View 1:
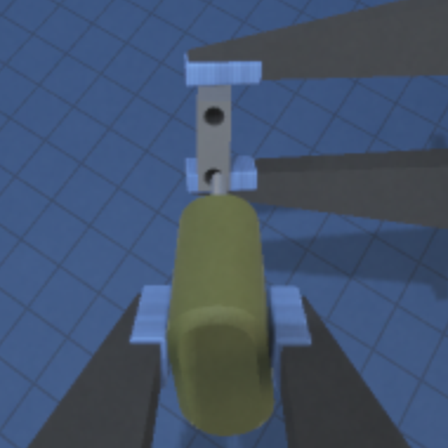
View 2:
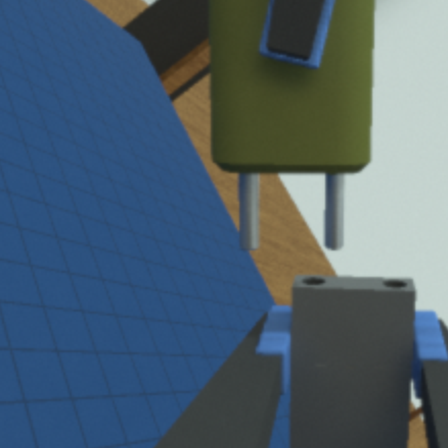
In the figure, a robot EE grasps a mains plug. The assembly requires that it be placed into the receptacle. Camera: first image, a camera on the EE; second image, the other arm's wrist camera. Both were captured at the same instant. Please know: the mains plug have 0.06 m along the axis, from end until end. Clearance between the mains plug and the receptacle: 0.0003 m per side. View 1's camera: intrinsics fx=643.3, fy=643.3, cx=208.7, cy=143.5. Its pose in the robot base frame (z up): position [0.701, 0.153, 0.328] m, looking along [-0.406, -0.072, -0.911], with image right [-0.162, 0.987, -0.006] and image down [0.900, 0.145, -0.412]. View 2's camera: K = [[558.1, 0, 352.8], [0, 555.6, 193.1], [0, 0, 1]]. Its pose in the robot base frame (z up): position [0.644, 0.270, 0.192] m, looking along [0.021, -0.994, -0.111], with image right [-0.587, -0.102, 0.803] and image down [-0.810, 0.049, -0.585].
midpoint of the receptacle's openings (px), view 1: (213, 147)
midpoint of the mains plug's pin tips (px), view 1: (223, 208)
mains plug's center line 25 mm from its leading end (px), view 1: (223, 266)
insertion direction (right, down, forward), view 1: [0.02, -0.46, 0.89]
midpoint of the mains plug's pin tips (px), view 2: (291, 248)
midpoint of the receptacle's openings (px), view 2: (354, 282)
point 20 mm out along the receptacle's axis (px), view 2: (356, 198)
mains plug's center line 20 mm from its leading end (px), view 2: (292, 160)
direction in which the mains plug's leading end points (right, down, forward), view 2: [-0.02, 0.99, 0.16]
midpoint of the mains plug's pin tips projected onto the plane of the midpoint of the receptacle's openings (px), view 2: (291, 284)
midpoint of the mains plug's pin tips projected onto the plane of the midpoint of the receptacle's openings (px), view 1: (223, 192)
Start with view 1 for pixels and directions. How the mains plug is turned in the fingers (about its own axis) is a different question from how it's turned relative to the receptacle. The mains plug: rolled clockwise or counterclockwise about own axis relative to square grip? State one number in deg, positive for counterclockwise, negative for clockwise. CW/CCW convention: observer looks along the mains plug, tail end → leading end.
+7
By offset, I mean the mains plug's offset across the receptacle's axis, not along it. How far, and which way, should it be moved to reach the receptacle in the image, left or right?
3.0 mm left
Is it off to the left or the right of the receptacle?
right
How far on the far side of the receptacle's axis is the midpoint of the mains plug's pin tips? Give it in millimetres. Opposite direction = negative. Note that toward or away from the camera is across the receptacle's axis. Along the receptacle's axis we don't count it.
+14.3
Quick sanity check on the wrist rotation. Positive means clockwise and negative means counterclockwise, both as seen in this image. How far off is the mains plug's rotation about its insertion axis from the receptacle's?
-7°
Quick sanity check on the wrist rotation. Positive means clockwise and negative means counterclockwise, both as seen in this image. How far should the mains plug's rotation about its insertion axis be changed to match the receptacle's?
7°
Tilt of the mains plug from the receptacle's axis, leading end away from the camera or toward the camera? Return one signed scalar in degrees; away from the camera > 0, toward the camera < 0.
-1
